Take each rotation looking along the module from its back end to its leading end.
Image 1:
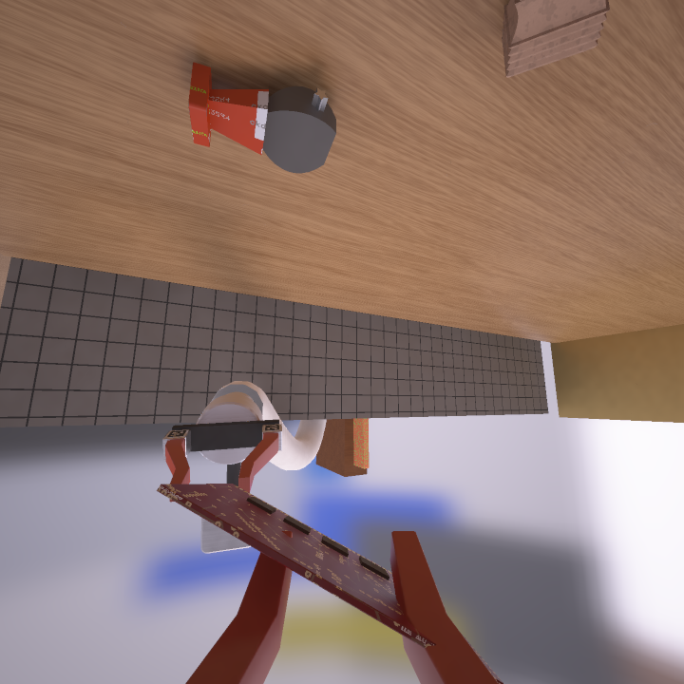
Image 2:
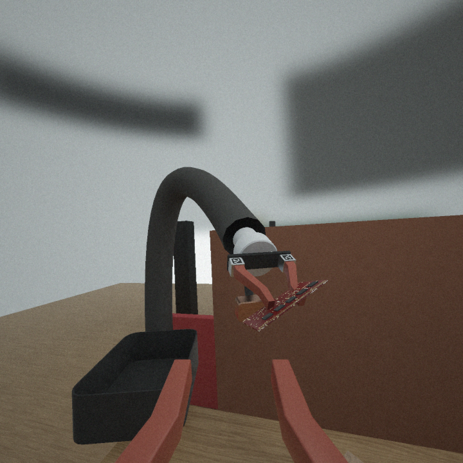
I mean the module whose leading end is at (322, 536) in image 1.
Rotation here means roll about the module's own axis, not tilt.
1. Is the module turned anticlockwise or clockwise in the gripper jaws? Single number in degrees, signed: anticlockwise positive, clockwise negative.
-25
